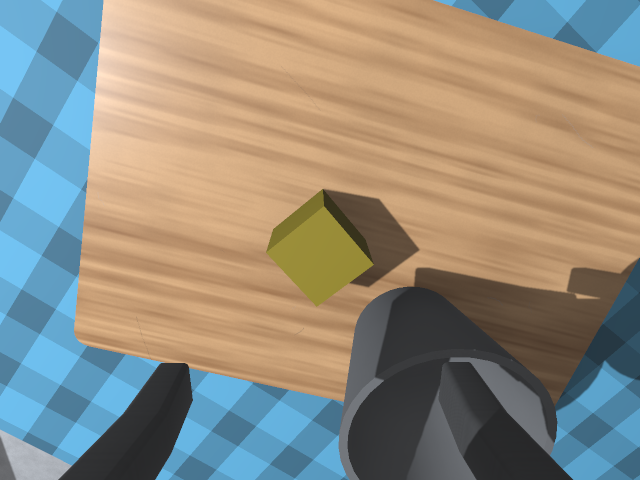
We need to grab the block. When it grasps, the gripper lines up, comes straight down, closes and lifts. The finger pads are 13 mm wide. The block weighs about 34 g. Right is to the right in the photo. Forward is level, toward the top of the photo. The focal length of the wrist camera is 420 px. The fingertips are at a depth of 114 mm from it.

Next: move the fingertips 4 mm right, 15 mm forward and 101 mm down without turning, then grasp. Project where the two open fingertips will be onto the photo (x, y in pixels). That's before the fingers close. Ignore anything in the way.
(255, 221) and (394, 221)

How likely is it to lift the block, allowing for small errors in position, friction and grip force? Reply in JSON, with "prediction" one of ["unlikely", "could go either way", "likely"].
{"prediction": "unlikely"}

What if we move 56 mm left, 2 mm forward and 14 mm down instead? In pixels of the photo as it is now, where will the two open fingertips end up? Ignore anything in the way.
(14, 347) and (242, 347)

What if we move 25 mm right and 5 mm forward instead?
(281, 367) and (533, 366)

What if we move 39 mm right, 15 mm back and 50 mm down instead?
(329, 330) and (500, 329)

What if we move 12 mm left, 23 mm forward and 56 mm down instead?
(194, 236) and (373, 236)

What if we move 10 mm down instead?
(200, 360) and (430, 359)

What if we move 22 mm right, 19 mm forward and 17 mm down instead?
(276, 290) and (505, 290)

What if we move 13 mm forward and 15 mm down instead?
(200, 313) and (430, 312)
